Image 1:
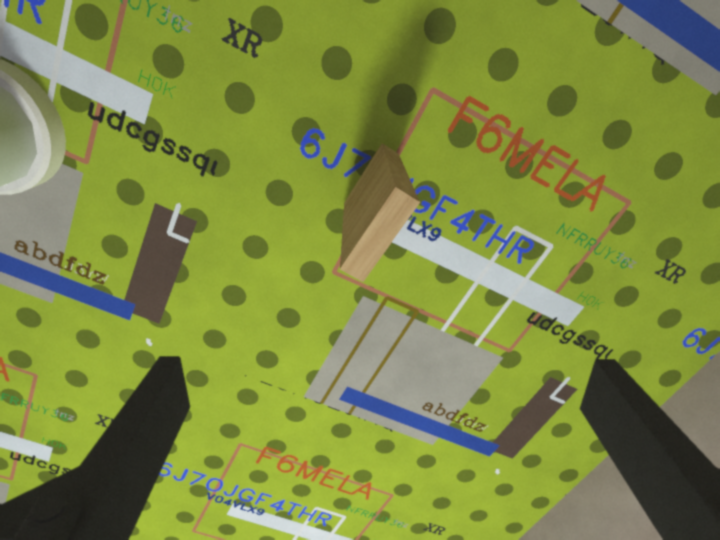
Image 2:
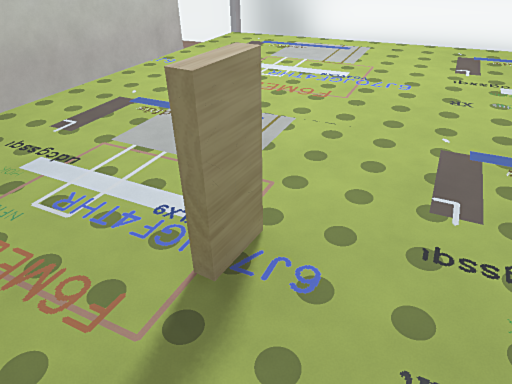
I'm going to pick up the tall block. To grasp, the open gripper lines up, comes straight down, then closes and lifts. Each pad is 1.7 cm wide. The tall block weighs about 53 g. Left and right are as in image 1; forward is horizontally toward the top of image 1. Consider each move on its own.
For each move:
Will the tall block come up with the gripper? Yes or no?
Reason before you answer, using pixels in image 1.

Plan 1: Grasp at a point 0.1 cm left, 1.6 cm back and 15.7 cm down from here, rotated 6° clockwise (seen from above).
Open fingertips: [278, 218] and [454, 237]
Their height above the table: 7.6 cm
Way in: clear.
The fingers overlap it by 3.9 cm from their tips.
Width at the pads: 2.4 cm
Once gripped, the pads press on it head-on.
Weight: about 53 g
Center of mass: [374, 202], 1.1 cm horizontally from the middle of where it's gripped
The pads can hold that.
Answer: Yes

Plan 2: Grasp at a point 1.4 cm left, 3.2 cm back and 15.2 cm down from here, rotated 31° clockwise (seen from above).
Open fingertips: [267, 211] and [418, 295]
Their height above the table: 8.0 cm
Way in: clear.
The fingers overlap it by 3.4 cm from their tips.
Width at the pads: 1.4 cm
Once gripped, the pads press on it head-on.
Weight: about 53 g
Center of mass: [374, 202], 2.6 cm horizontally from the middle of where it's gripped
The pads can hold that.
Answer: Yes

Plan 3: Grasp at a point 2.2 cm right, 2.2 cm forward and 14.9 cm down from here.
Open fingertips: [312, 166] and [507, 169]
Their height above the table: 8.4 cm
Way in: clear.
The fingers overlap it by 3.1 cm from their tips.
They only catch its edge, so the first finger pushes it aside.
Answer: No

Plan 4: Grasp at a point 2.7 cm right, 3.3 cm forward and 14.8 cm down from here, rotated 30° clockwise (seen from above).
Open fingertips: [333, 94] and [498, 198]
Their height above the table: 8.5 cm
Way in: clear.
Between the pads: nothing. They close 1.0 cm to the side of it.
Answer: No

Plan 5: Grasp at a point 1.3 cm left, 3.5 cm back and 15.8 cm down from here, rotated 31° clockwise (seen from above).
Open fingertips: [271, 213] and [418, 295]
Their height above the table: 7.5 cm
Way in: clear.
The fingers overlap it by 3.9 cm from their tips.
Width at the pads: 1.4 cm
Once gripped, the pads press on it head-on.
Weight: about 53 g
Center of mass: [374, 202], 2.6 cm horizontally from the middle of where it's gripped
The pads can hold that.
Answer: Yes
